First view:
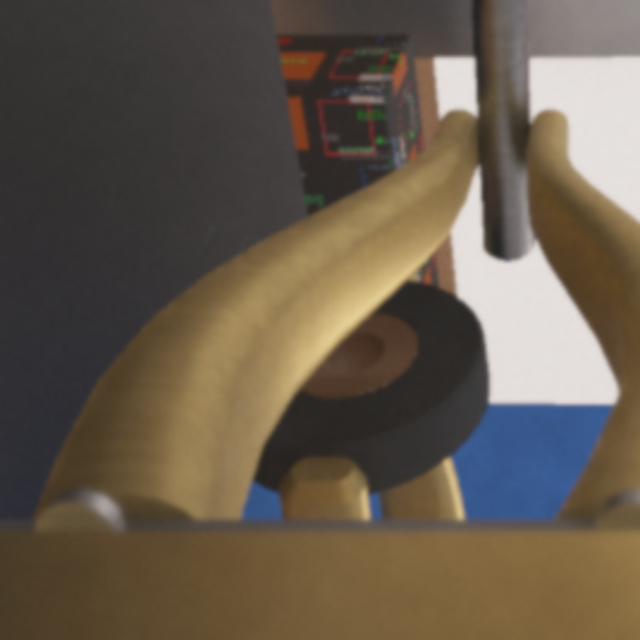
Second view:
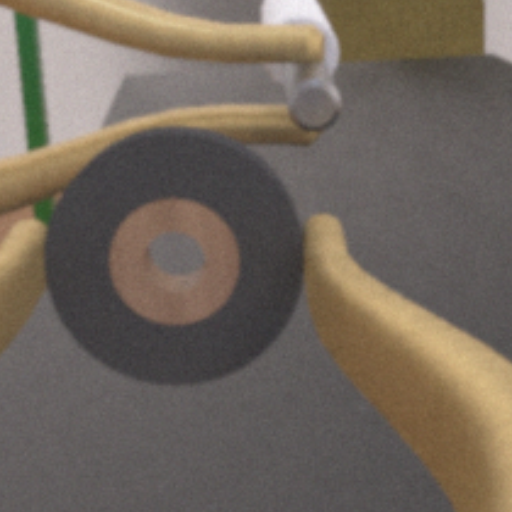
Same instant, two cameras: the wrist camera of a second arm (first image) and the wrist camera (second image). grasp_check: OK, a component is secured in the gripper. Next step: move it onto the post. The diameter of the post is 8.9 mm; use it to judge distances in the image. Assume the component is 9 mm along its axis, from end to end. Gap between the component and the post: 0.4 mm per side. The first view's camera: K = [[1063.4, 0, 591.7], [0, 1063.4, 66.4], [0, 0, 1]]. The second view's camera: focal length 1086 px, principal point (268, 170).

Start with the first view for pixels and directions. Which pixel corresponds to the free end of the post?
(508, 251)
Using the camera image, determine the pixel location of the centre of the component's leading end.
(352, 352)
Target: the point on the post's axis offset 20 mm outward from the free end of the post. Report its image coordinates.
(512, 345)
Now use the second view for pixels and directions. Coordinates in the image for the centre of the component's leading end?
(178, 247)
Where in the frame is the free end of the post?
(314, 106)
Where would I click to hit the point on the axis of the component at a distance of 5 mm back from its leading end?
(176, 255)
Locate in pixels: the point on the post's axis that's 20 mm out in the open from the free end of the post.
(321, 132)
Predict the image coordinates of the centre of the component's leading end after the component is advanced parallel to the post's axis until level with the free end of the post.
(180, 240)
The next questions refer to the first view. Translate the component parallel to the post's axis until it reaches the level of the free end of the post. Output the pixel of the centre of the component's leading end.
(350, 333)
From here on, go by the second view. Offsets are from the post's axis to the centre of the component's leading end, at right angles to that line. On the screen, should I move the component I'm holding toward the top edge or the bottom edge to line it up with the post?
top
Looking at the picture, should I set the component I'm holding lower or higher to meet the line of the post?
higher
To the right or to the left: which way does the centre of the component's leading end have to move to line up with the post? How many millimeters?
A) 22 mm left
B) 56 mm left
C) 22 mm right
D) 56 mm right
C
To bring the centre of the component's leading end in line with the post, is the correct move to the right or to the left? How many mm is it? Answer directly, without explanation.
22 mm right
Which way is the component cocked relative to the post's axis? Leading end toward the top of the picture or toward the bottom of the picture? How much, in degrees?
3.5° down
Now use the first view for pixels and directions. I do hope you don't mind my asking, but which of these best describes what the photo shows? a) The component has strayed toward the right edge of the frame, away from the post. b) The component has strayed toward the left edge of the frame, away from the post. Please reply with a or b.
b
